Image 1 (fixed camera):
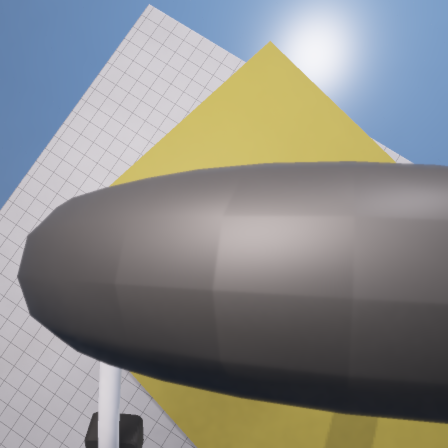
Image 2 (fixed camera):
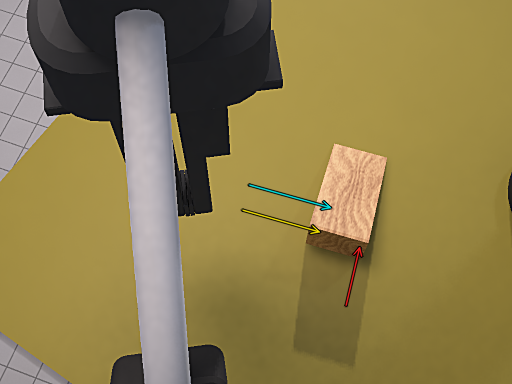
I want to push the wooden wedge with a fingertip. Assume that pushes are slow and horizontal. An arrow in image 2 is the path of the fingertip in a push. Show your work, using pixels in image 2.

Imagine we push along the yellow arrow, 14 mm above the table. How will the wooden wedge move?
Center of mass: (345, 208)
Path: (242, 210) to (319, 231)
Looking along the push, its line passes 23 mm right of the center of mass.
Pushing on the right turns it counterclockwise.
Answer: It slides, and turns counterclockwise by about 25° (seen from above).
